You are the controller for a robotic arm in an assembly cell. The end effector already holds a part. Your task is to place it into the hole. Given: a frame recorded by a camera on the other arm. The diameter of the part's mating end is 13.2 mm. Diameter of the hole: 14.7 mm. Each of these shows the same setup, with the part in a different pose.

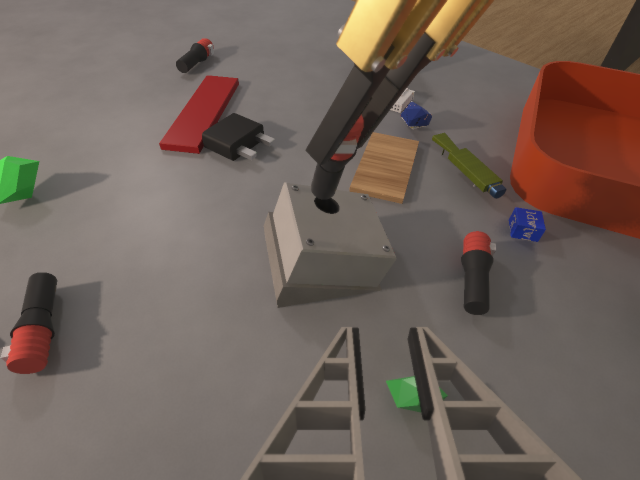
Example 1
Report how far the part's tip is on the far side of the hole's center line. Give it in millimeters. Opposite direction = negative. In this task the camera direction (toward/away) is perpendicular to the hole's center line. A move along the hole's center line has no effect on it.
-10.9

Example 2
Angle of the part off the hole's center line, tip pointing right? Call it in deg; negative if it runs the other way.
+3

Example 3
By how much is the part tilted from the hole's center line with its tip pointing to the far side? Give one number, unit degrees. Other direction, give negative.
+21

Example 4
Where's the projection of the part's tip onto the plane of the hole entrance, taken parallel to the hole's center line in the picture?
[313, 211]

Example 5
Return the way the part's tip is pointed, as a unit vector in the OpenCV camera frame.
[-0.18, 0.43, 0.89]

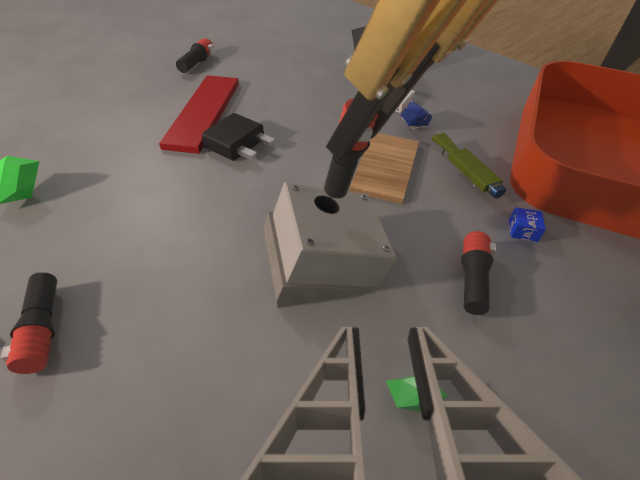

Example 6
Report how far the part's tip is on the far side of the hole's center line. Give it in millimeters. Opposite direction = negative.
-2.0

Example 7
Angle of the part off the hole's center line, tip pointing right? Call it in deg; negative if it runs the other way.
+5

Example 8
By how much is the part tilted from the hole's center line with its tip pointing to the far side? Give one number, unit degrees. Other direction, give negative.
+11

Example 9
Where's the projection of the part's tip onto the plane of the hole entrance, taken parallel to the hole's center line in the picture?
[327, 206]

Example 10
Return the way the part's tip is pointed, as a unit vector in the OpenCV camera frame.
[-0.19, 0.58, 0.79]

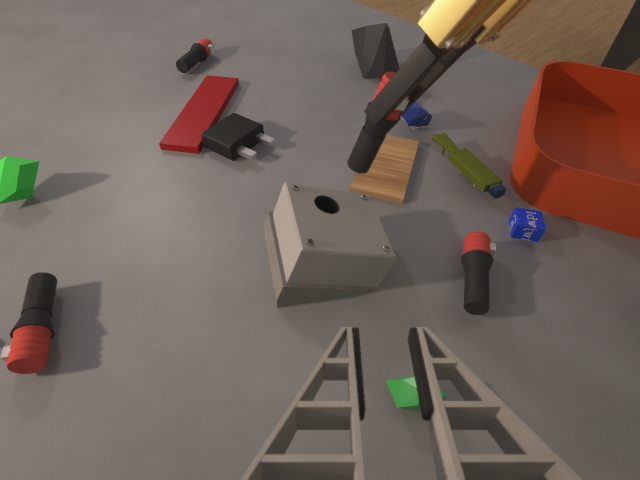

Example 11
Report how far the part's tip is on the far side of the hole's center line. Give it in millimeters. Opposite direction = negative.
+17.0

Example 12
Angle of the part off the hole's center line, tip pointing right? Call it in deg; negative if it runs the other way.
0

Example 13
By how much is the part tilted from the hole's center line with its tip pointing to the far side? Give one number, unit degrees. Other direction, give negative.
+1

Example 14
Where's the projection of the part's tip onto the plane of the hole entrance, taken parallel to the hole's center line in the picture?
[344, 194]

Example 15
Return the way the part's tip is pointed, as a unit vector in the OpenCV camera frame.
[-0.32, 0.67, 0.67]

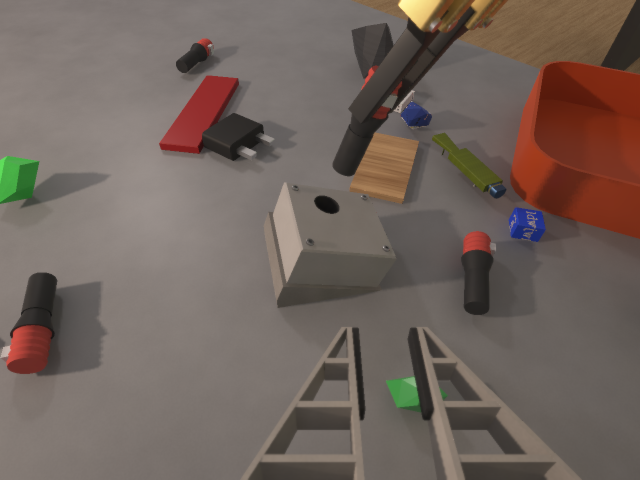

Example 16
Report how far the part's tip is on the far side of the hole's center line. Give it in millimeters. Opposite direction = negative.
0.0

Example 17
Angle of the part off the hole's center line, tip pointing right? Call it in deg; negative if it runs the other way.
0

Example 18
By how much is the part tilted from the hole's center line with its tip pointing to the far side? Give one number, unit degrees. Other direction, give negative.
0

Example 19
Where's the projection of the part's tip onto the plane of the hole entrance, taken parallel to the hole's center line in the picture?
[327, 204]

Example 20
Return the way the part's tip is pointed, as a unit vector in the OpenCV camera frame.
[-0.34, 0.68, 0.66]

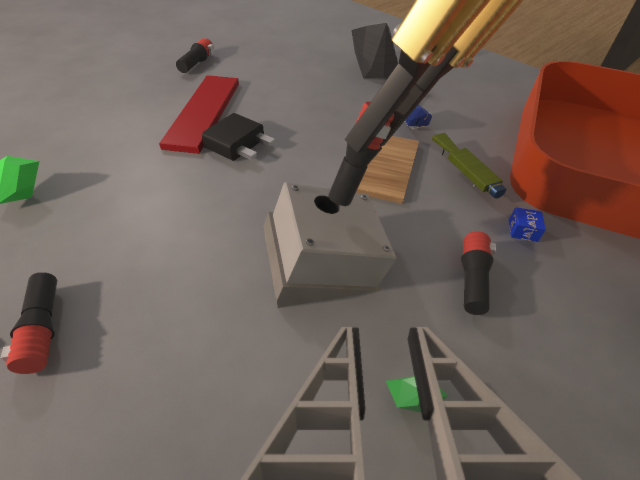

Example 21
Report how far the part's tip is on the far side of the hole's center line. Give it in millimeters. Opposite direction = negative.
-4.5

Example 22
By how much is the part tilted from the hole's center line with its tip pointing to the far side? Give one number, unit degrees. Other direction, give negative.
-8

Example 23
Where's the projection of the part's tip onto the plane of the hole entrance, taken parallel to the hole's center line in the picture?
[333, 212]

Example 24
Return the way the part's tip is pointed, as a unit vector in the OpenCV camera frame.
[-0.34, 0.76, 0.54]

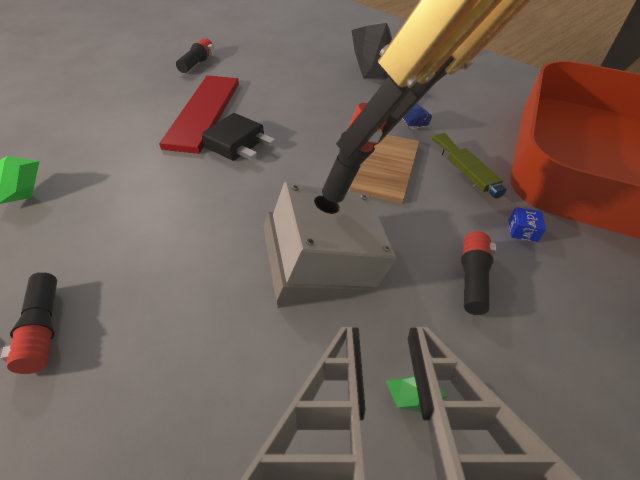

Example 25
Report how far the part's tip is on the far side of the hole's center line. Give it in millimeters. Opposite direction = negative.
-0.2

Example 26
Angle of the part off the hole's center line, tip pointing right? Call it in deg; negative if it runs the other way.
-1

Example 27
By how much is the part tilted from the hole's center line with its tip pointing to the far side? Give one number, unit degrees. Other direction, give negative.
0

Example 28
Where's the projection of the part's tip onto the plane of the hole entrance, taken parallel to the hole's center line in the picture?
[327, 205]

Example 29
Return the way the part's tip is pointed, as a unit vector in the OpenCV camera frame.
[-0.35, 0.67, 0.65]
